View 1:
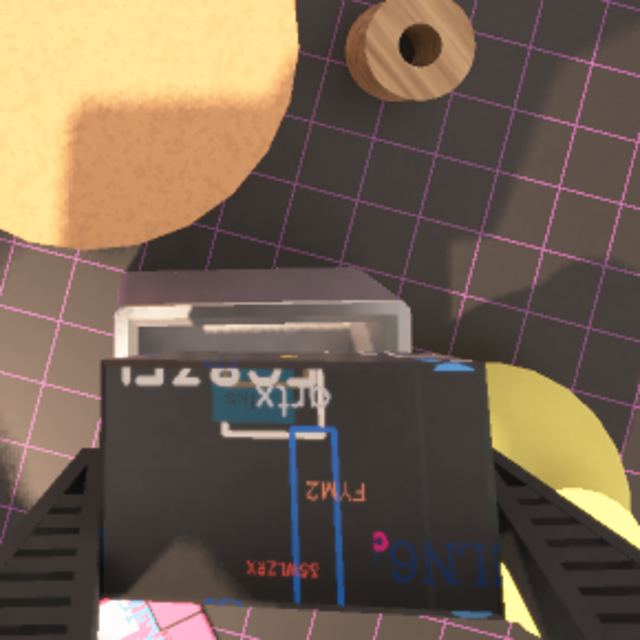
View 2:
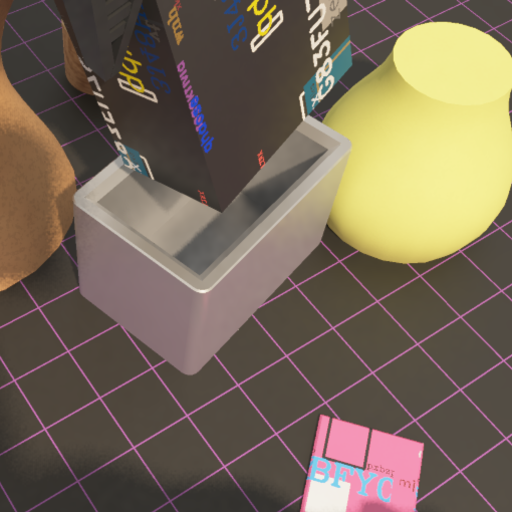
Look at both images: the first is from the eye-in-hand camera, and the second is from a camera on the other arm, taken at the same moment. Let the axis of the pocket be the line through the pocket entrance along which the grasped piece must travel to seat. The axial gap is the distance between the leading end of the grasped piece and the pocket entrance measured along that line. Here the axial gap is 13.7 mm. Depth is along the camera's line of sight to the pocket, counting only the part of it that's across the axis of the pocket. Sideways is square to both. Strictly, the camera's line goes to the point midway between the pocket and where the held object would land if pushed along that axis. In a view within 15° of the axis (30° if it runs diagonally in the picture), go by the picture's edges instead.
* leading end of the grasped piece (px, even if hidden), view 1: (300, 430)
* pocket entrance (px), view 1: (264, 403)
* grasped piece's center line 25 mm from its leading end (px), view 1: (297, 446)
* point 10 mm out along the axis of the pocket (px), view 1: (270, 420)
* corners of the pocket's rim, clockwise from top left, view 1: (137, 328), (388, 324), (390, 478), (140, 482)
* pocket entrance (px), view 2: (216, 169)
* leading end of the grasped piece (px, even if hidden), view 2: (238, 118)
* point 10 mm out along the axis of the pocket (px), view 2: (220, 140)
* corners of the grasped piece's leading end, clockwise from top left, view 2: (252, 38), (346, 69), (222, 210), (131, 167)
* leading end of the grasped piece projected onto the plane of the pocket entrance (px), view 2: (231, 159)
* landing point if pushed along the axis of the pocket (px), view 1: (288, 406)
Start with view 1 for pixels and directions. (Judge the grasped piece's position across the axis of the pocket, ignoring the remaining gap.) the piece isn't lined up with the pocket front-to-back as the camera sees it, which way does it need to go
forward, toward the camera
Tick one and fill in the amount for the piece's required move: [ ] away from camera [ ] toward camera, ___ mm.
Toward camera, 2.6 mm
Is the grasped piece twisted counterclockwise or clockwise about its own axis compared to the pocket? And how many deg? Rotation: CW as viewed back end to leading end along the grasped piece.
0°
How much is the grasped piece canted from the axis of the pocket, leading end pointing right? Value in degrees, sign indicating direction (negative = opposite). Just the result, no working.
4
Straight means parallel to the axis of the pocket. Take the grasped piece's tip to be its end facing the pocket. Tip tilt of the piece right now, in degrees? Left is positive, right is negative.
-4°
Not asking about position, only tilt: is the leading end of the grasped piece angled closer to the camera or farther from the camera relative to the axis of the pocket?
farther
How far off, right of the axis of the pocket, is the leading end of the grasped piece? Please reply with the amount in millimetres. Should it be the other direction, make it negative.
4.3
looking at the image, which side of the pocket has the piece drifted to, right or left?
right
